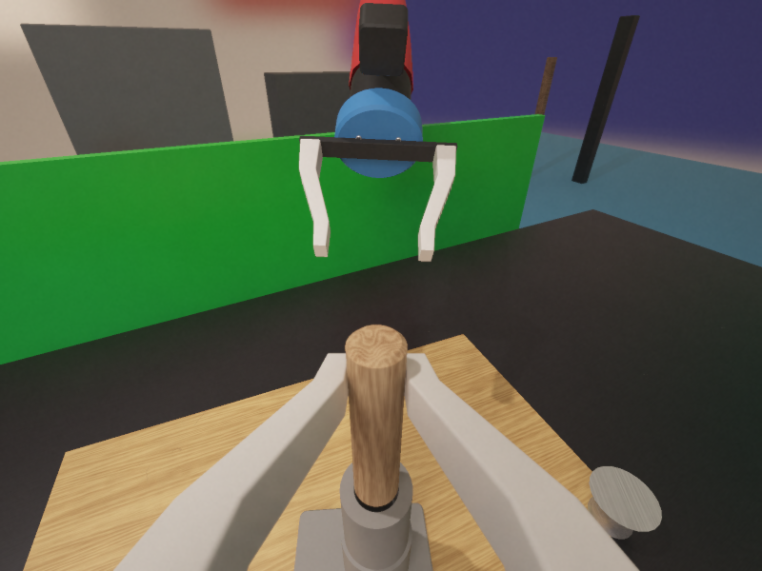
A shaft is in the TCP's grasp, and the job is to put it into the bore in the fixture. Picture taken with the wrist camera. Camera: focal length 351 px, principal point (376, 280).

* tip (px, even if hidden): (376, 484)
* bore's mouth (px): (376, 487)
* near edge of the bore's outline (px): (376, 512)
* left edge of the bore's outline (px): (353, 487)
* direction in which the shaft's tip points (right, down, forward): [0.00, 0.85, 0.53]
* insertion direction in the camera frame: [0.00, 0.85, 0.53]
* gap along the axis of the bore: 2.7 mm
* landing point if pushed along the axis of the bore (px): (376, 487)
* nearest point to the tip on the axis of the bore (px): (376, 484)
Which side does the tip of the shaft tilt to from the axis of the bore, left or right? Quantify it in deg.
0°
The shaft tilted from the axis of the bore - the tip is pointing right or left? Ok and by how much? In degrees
0°
